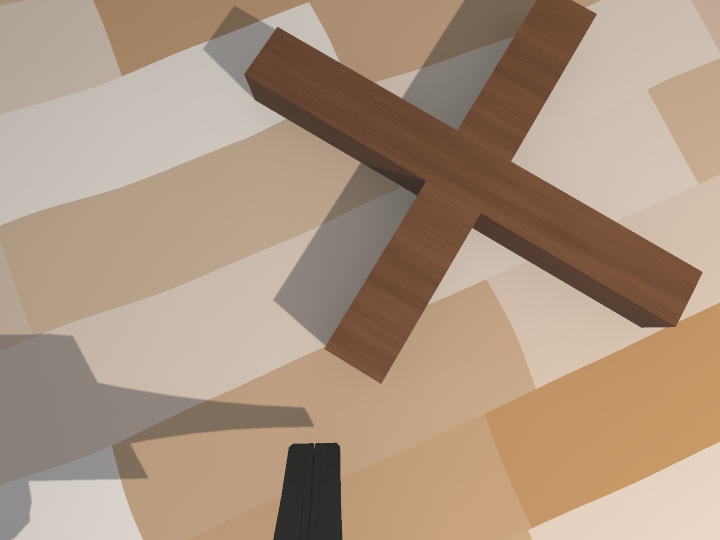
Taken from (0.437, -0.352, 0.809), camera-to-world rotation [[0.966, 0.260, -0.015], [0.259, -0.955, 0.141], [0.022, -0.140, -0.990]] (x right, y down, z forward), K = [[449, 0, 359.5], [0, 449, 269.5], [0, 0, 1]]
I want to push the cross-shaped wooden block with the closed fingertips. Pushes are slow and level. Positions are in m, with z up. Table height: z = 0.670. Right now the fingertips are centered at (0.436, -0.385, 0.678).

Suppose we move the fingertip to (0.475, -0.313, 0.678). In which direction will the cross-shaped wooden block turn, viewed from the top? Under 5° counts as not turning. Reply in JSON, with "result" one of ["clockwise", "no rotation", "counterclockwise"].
{"result": "counterclockwise"}

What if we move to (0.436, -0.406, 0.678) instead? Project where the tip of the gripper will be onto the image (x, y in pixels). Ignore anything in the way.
(293, 528)

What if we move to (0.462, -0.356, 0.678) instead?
(431, 370)
